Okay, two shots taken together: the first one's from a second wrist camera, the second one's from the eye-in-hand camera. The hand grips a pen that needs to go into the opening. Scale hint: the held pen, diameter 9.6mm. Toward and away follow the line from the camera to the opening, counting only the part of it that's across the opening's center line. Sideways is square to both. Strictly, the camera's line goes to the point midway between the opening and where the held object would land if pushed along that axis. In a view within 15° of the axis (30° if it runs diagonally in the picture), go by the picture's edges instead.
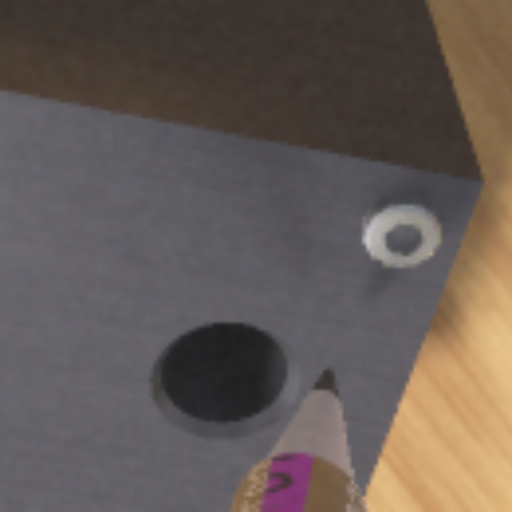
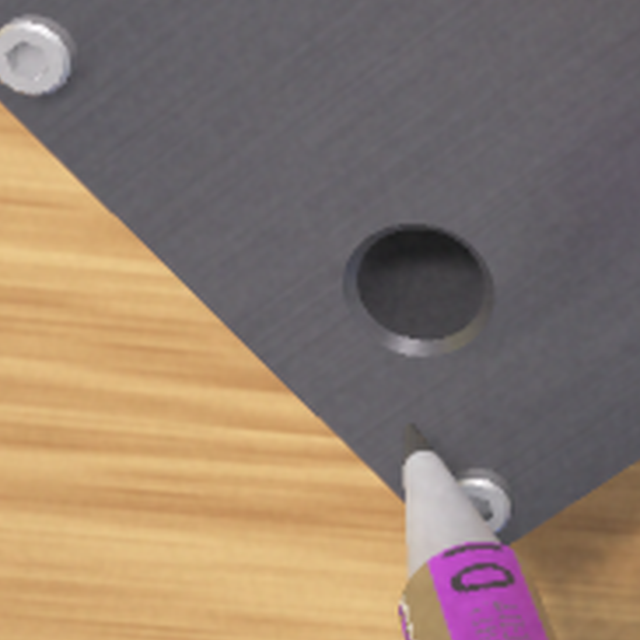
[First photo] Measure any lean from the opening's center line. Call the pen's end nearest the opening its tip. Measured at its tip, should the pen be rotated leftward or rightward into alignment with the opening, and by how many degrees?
Leftward, 10°
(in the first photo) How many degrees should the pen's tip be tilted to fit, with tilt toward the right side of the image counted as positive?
-10°
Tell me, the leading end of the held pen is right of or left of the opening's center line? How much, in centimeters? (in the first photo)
Right, 0.85 cm
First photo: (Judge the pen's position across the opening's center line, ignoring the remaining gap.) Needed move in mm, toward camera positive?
-4.7 mm
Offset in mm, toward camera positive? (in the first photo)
4.7 mm
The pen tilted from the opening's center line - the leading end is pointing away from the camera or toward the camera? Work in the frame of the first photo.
Away
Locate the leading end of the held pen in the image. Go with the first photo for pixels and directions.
x=328, y=374
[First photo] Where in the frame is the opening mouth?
x=225, y=381
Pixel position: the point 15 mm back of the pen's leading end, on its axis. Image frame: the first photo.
x=311, y=465
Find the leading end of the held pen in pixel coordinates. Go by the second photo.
x=409, y=427
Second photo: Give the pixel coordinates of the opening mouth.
x=418, y=290
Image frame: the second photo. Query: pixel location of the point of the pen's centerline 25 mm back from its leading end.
x=473, y=616
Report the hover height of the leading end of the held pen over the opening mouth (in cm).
0.58 cm
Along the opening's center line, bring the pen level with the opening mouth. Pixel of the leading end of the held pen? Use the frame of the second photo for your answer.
x=423, y=389
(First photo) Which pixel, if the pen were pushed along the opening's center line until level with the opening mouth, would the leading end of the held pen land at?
x=319, y=323
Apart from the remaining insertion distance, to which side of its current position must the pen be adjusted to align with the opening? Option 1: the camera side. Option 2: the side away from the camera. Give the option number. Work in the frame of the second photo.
1
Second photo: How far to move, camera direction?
9.1 mm toward the camera.
